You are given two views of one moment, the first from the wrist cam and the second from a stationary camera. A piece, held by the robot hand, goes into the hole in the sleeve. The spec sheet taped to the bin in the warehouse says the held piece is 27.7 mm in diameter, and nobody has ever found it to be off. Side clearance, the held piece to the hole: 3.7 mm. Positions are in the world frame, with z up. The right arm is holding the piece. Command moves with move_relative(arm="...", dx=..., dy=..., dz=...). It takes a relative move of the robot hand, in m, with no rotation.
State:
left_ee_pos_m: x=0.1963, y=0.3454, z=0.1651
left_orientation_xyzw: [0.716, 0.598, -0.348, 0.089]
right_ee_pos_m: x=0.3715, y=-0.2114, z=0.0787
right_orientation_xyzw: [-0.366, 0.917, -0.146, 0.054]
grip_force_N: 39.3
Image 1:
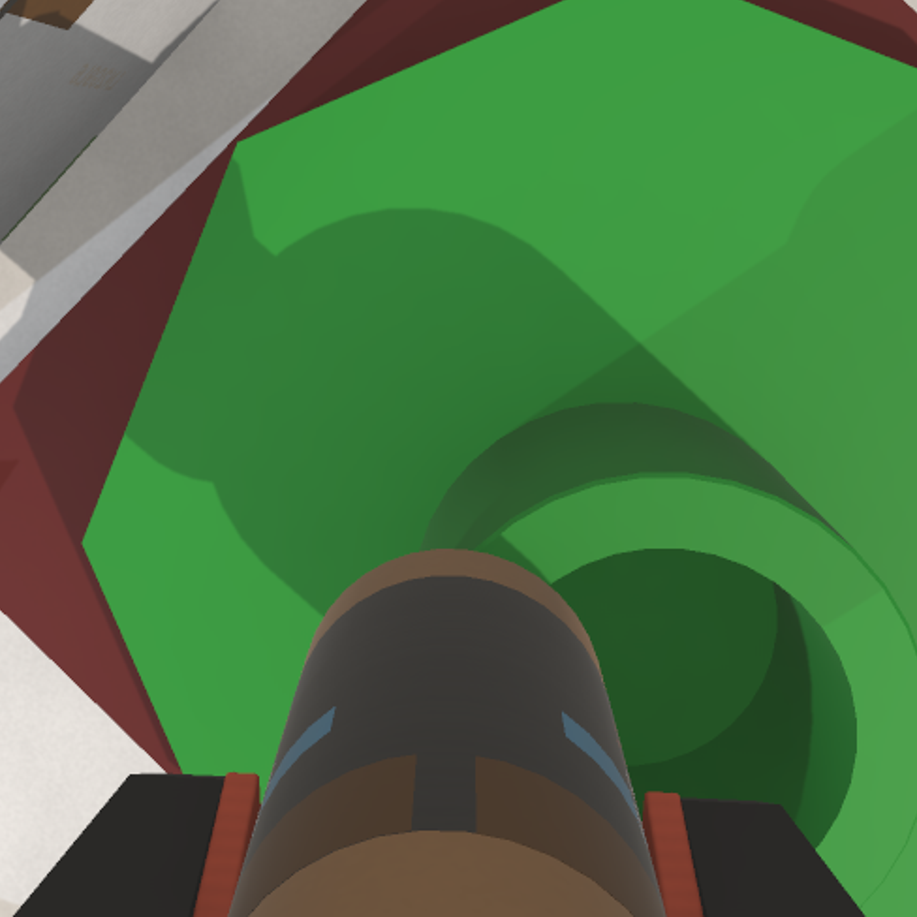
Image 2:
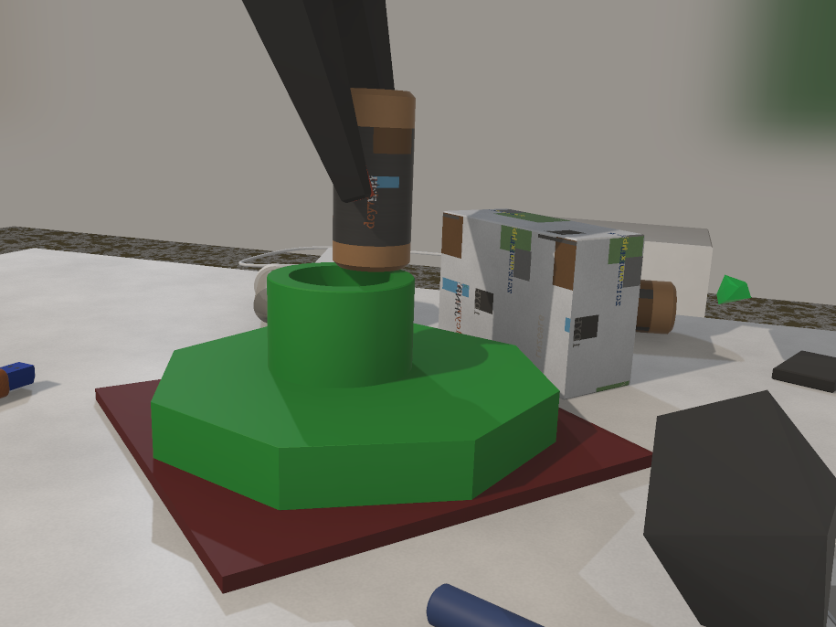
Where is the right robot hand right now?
x=0.3715, y=-0.2114, z=0.0787
